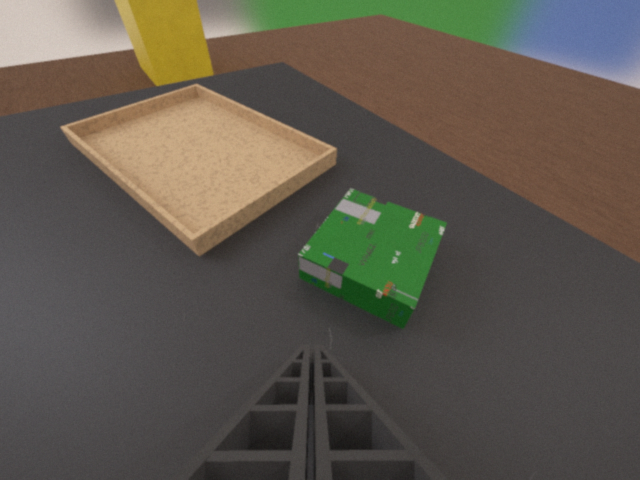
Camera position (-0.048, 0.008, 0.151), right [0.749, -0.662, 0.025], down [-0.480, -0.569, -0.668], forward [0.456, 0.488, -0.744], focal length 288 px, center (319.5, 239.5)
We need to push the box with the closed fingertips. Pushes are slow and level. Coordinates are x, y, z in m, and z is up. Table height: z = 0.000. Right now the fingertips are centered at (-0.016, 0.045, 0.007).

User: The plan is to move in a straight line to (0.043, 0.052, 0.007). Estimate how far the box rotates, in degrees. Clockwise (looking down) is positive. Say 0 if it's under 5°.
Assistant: -16

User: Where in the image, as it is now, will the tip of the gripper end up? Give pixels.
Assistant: (380, 285)

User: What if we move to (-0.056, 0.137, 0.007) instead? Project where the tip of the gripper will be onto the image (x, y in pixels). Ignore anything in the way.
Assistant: (154, 285)
